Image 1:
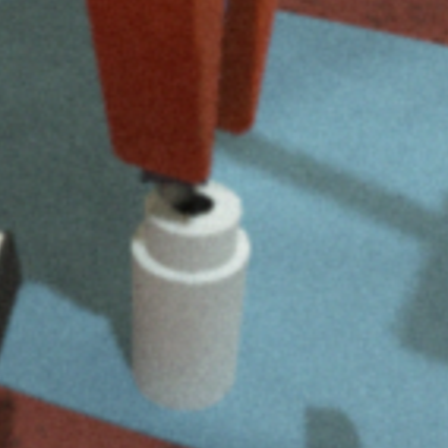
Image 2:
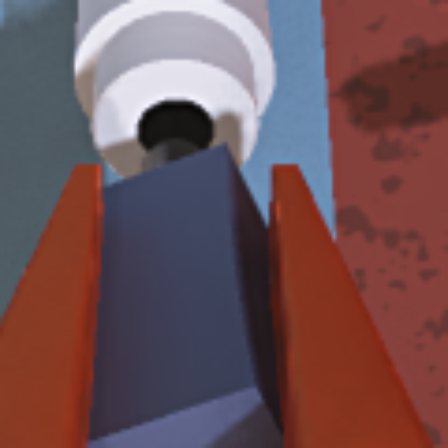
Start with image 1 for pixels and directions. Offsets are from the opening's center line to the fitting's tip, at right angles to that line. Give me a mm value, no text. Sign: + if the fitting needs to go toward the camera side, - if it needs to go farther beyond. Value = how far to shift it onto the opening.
1.5
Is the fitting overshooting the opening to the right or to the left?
left
